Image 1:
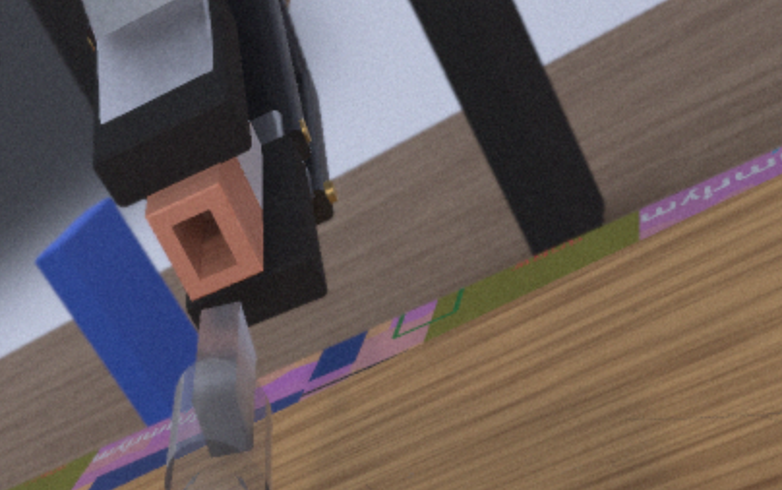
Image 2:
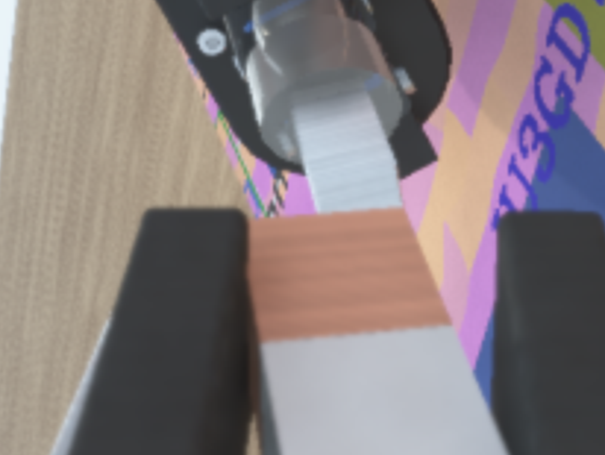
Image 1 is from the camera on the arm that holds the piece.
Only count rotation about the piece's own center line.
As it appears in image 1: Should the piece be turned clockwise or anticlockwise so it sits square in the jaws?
Clockwise

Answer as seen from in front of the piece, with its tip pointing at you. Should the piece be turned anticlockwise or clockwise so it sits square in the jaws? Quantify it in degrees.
16 degrees anticlockwise

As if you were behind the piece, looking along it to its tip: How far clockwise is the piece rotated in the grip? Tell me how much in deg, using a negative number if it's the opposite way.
-16

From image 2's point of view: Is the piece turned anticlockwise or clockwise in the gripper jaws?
Clockwise
